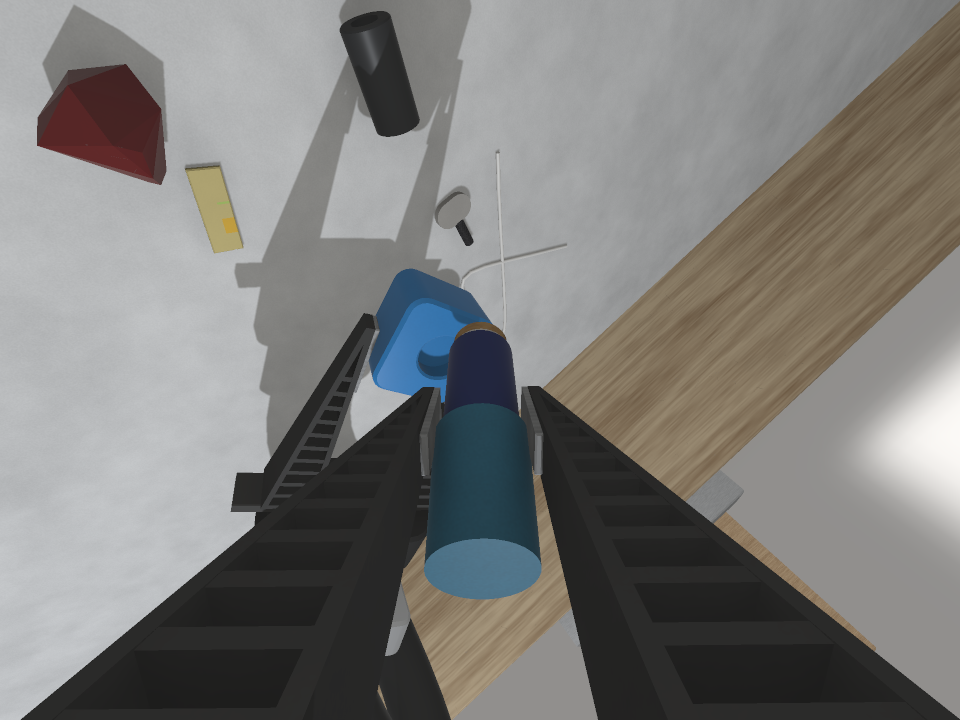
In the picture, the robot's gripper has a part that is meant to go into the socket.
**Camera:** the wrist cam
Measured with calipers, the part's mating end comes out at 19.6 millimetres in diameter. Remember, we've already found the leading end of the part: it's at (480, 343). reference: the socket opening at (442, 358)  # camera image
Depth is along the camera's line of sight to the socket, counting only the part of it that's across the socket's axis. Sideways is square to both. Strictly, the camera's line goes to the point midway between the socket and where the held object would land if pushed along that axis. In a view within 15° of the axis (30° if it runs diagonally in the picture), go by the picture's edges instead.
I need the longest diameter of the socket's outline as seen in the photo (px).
49
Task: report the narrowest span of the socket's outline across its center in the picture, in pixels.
38
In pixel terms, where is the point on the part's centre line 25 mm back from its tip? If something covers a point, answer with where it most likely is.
(480, 386)
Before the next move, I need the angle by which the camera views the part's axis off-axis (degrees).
34
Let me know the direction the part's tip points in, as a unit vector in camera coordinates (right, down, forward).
[0.00, -0.59, 0.81]
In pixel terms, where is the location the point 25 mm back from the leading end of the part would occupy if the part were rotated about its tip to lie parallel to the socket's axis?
(505, 384)
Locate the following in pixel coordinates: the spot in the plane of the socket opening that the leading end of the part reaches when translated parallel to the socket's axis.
(469, 324)
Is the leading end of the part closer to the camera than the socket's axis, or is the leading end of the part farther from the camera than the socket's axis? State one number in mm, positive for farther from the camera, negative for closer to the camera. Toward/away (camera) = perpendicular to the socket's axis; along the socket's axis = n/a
-8.5
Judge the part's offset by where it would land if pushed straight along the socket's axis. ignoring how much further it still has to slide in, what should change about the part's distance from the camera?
make it farther
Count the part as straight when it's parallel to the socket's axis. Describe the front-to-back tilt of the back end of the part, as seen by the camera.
Leaning toward the camera
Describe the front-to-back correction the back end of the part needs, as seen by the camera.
Leaning away from the camera
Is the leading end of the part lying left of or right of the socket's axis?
Right
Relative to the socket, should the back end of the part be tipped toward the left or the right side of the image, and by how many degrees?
Toward the right side, 17 degrees
